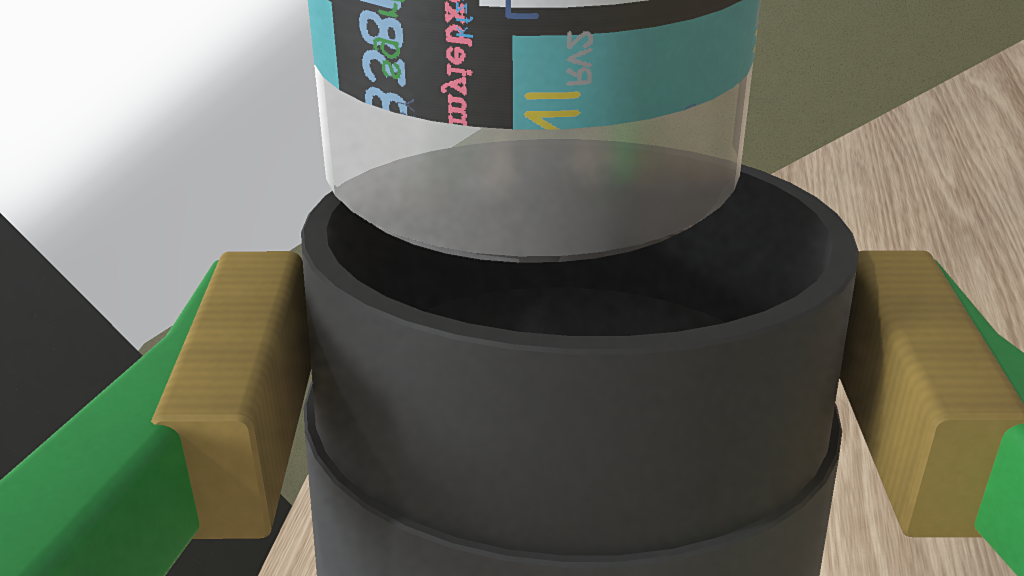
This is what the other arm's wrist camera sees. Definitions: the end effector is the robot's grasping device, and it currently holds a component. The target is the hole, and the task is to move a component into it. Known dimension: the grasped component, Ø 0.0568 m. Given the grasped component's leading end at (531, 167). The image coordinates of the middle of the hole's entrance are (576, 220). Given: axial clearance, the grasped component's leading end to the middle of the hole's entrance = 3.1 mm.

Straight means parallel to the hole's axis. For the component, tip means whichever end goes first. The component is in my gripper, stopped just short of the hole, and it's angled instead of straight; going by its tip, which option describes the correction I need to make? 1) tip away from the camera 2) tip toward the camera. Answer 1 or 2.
2
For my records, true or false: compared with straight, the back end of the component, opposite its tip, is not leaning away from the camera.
True
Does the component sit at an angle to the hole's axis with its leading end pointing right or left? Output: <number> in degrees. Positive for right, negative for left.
0
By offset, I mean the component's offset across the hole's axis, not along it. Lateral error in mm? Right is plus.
-6.3 mm
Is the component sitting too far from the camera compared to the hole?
Yes
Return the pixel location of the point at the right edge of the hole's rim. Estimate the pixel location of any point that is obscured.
(825, 227)
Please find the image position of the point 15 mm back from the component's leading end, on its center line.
(532, 63)
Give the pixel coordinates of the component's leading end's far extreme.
(536, 96)
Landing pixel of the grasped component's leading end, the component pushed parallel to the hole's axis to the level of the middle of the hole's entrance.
(531, 187)
